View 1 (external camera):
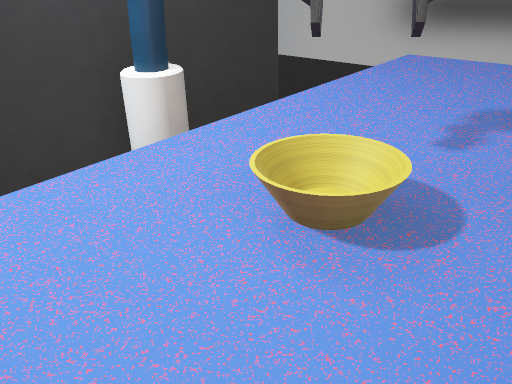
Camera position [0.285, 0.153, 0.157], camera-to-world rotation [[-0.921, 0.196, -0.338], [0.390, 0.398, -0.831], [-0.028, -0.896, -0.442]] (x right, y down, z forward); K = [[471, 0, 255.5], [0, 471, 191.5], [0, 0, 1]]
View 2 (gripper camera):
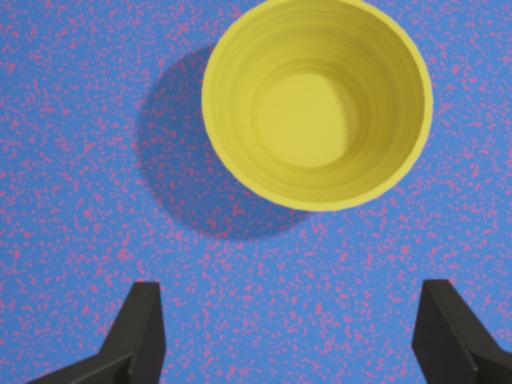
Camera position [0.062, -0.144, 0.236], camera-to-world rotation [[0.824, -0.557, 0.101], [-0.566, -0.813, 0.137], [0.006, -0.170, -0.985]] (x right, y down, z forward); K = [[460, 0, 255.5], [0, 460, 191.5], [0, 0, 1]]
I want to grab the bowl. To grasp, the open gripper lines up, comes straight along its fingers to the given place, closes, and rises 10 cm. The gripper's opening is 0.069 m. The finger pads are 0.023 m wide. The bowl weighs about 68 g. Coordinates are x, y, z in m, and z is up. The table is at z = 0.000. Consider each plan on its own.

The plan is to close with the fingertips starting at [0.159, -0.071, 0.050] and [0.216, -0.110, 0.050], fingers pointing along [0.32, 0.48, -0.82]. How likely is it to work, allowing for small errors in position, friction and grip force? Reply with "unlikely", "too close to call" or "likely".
unlikely

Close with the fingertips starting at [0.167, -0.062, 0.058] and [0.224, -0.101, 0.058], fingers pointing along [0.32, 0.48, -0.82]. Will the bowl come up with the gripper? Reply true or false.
false
